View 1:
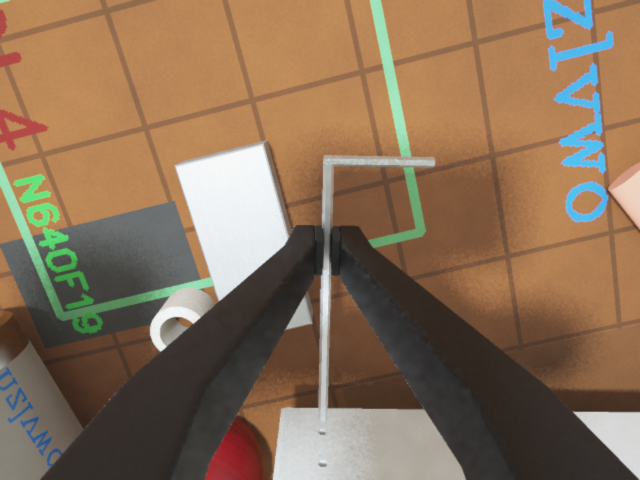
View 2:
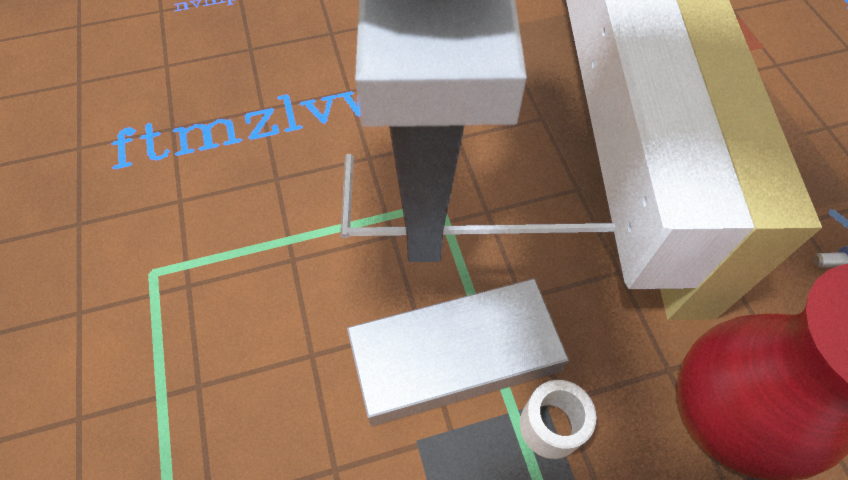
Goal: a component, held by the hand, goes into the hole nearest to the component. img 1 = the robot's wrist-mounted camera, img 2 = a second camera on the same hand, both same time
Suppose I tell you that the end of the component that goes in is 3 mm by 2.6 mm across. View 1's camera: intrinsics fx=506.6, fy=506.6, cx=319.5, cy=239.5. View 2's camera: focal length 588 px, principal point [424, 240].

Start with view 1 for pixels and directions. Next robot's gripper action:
It's lined up and straight, so guide it straight in.
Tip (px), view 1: [322, 419]
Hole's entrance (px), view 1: [322, 432]
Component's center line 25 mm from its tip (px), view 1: [324, 350]
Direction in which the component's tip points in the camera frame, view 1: [-0.02, 0.96, 0.28]
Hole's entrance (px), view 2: [629, 227]
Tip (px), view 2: [614, 227]
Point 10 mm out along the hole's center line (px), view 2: [597, 227]
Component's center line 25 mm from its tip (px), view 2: [534, 228]
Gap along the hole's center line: 4.8 mm
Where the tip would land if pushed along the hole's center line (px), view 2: [629, 227]
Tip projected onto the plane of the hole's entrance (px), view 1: [322, 432]
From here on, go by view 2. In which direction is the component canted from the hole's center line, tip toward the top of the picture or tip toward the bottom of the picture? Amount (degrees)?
0.0°
